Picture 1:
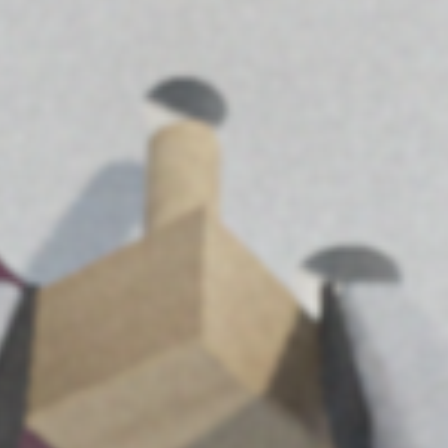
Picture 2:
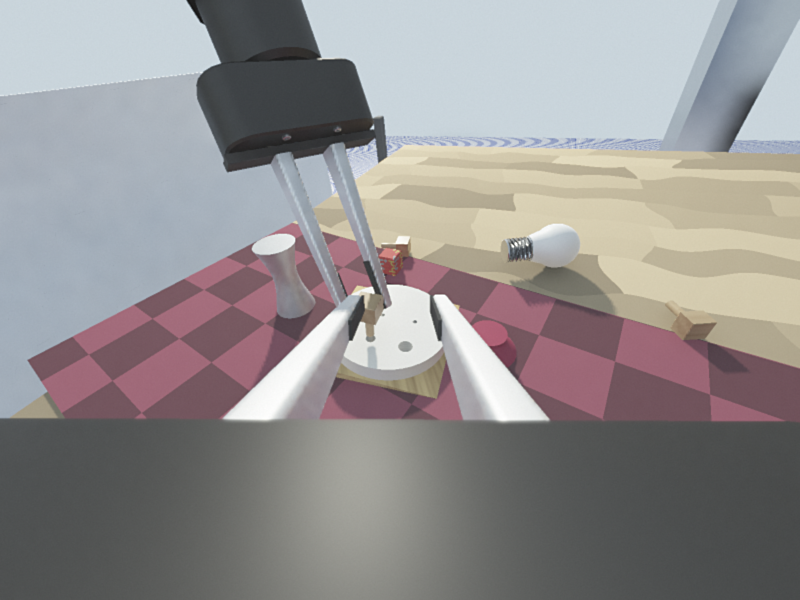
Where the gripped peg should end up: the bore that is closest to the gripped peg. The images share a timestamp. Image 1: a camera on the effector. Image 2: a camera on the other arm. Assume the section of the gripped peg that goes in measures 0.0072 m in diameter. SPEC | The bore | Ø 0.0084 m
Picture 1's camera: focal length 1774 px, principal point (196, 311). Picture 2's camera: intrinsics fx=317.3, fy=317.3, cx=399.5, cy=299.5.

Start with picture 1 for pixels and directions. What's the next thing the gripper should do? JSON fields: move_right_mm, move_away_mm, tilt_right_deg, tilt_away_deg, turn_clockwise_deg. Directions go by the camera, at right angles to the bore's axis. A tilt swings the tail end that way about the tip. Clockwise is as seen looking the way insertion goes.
{"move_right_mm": 0.0, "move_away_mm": 0.0, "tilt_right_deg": 0, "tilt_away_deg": 0, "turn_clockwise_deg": 0}

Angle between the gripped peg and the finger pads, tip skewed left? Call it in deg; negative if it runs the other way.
0
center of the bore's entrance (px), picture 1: (184, 109)
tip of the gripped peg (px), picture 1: (183, 149)
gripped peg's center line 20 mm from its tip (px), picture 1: (180, 307)
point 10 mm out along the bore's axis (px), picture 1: (182, 181)
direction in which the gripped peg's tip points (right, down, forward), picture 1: [0.01, -0.73, 0.68]
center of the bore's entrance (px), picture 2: (370, 338)
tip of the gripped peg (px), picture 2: (370, 333)
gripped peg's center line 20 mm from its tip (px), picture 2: (368, 315)
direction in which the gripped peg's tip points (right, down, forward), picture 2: [0.00, 0.76, 0.64]
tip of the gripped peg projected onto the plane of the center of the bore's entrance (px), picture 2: (370, 338)
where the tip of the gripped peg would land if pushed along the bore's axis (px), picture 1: (184, 109)

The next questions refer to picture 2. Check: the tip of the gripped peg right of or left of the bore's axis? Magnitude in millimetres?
0 mm

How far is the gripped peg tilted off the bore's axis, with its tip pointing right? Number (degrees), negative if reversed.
0
